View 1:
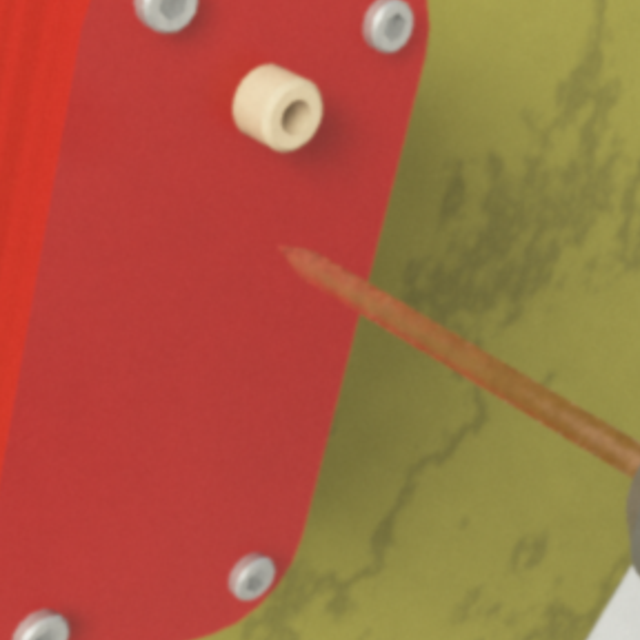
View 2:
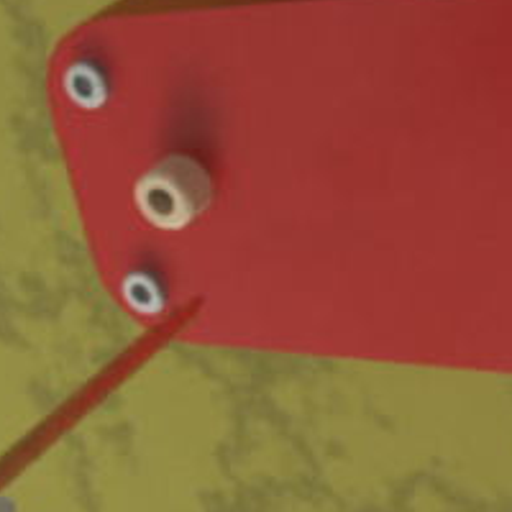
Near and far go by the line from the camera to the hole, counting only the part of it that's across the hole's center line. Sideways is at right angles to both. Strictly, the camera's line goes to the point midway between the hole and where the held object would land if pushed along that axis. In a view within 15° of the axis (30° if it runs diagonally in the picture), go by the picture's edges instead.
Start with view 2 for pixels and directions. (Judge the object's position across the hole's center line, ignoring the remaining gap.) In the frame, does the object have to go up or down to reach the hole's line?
It has to go up in the frame.
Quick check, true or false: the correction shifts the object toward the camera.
False
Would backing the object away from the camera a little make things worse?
No
